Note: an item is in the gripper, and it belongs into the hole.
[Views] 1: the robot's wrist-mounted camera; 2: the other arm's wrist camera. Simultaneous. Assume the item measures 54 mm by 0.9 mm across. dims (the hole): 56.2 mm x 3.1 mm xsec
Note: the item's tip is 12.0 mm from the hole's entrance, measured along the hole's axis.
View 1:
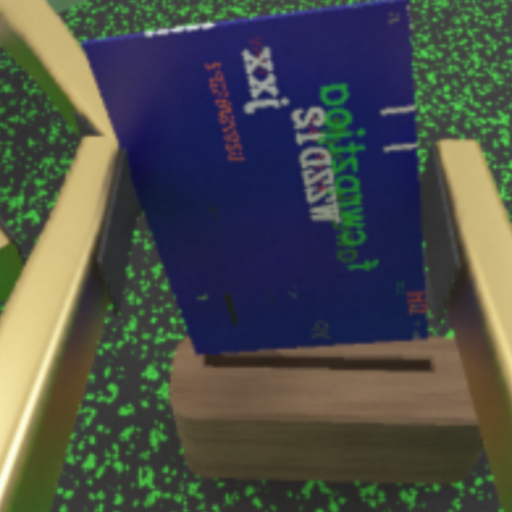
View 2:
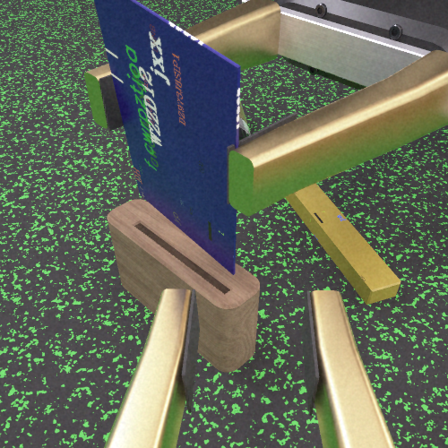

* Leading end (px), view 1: (309, 346)
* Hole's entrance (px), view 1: (317, 361)
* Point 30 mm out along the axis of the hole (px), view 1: (323, 299)
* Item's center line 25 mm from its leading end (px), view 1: (293, 273)
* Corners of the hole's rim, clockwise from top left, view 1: (203, 353), (431, 358), (433, 370), (202, 365)
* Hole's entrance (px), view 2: (179, 254)
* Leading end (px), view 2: (184, 232)
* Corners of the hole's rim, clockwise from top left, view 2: (134, 224), (139, 221), (230, 288), (224, 292)
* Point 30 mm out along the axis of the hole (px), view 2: (173, 193)
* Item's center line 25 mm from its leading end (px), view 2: (179, 189)
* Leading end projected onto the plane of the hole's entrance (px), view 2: (186, 255)
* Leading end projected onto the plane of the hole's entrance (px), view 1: (307, 369)
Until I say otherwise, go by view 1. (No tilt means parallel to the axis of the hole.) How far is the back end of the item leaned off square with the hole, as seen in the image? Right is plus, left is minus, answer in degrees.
-10.4°
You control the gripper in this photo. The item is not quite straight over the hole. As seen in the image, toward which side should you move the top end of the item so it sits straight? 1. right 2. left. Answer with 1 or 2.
1
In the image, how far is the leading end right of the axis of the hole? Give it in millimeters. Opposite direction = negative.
-2.1
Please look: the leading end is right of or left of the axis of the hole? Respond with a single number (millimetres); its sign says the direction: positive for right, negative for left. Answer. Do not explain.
-2.1
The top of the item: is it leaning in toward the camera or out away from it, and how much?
Out away from the camera, 8.5 degrees
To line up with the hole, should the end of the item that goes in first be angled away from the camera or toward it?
away
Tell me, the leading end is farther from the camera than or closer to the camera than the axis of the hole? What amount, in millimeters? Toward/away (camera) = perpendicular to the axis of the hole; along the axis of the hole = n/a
2.2 mm closer
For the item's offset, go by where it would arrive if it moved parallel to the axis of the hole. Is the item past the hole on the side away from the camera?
No
